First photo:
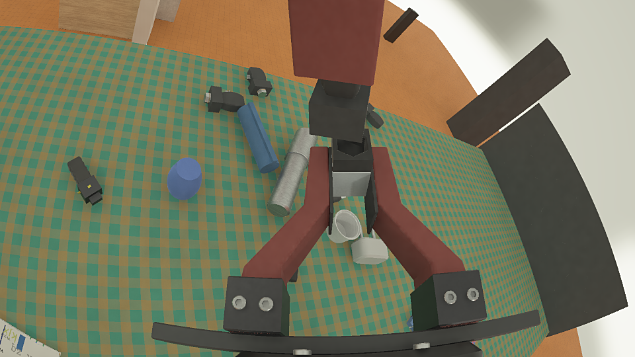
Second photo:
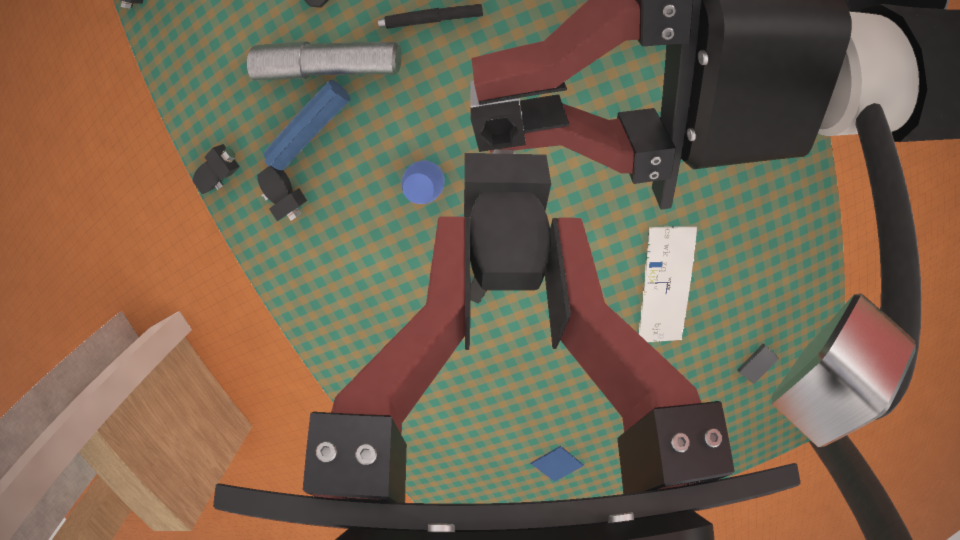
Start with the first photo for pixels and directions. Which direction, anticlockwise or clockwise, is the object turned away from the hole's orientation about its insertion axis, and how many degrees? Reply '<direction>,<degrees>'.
clockwise,13
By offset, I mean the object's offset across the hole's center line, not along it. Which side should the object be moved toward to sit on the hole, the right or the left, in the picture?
right
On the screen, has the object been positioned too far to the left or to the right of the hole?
It has been positioned too far to the left.
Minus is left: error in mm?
-4.5 mm
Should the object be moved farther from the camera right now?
Yes
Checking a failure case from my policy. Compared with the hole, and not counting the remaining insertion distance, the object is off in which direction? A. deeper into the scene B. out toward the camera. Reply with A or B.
B
